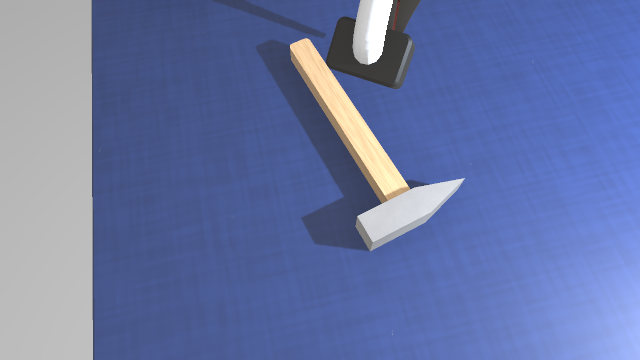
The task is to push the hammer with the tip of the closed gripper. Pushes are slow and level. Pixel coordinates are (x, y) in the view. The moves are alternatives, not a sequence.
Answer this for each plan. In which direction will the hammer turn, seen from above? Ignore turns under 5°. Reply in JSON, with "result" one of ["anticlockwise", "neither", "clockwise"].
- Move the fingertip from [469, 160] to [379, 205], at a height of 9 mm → {"result": "anticlockwise"}
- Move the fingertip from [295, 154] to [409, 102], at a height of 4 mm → {"result": "clockwise"}
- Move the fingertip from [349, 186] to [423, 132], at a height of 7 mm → {"result": "clockwise"}
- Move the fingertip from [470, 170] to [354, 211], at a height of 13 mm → {"result": "anticlockwise"}
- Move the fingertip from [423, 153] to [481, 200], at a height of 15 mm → {"result": "clockwise"}
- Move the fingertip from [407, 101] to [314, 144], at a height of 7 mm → {"result": "anticlockwise"}
